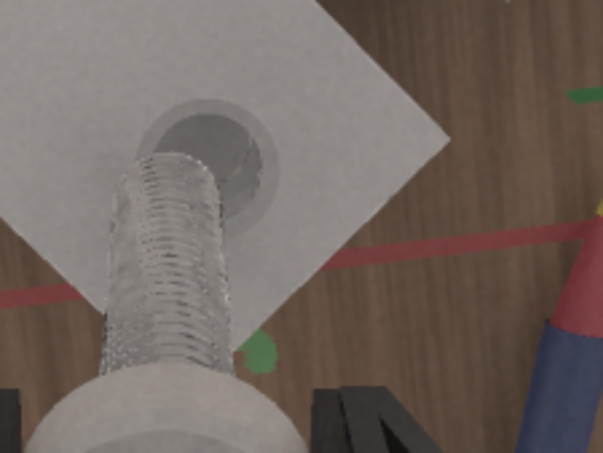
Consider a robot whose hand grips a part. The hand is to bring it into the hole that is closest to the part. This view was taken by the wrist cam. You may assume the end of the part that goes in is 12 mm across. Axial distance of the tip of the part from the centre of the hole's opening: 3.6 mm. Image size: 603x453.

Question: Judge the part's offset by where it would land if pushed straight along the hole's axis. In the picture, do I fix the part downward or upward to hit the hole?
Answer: Fix it upward in the picture.
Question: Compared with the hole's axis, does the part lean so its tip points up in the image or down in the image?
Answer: Up
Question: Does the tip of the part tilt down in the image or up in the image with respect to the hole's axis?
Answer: Up
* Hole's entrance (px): (207, 171)
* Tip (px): (168, 201)
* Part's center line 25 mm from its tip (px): (167, 289)
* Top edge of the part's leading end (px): (168, 151)
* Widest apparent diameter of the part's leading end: 105 px
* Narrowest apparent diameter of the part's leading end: 99 px
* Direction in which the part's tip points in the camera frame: [0.00, -0.41, 0.91]
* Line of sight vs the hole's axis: 9°
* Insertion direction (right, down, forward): [0.00, -0.24, 0.97]
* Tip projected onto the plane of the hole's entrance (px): (168, 196)
